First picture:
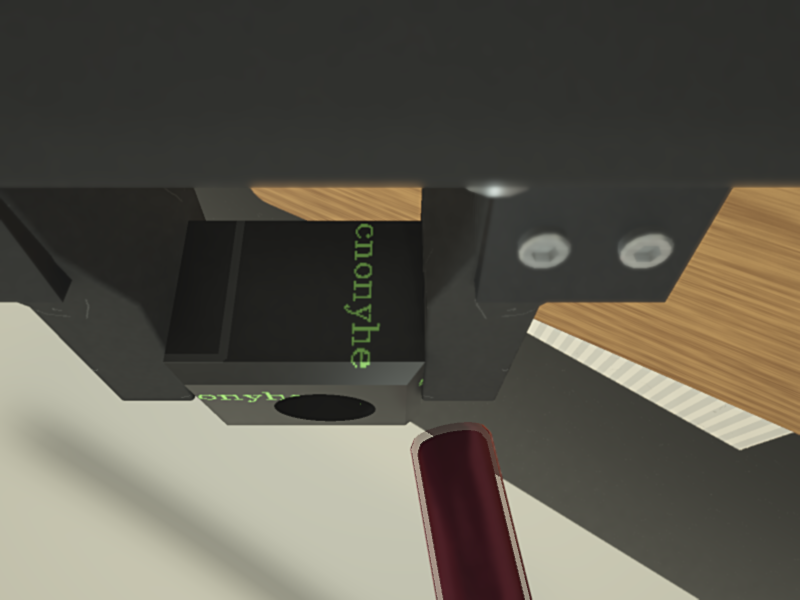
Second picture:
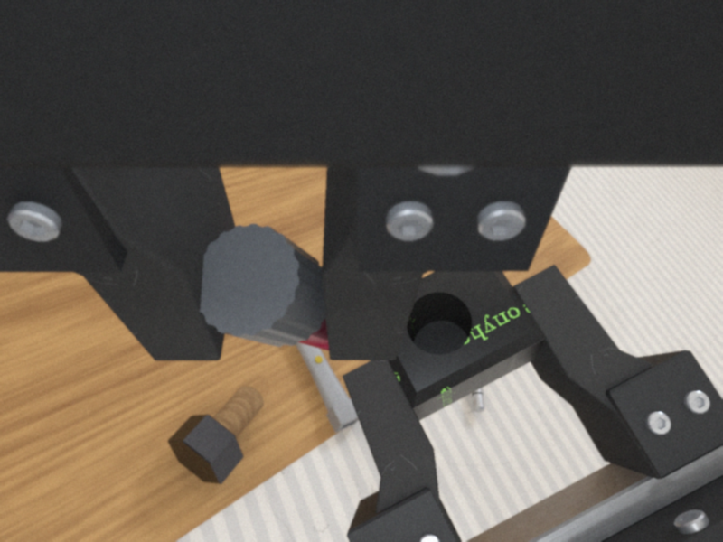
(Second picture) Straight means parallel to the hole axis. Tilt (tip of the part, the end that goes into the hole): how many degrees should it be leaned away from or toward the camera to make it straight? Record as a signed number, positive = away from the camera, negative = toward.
-6°
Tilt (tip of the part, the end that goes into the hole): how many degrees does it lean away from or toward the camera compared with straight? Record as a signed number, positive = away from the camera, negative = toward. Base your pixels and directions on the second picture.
6°
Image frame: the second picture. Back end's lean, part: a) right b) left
b
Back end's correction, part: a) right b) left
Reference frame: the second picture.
a
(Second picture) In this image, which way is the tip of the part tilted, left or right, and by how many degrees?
Right, 8 degrees
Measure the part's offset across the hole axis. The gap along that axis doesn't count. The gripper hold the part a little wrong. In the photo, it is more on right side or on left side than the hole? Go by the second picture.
Left side
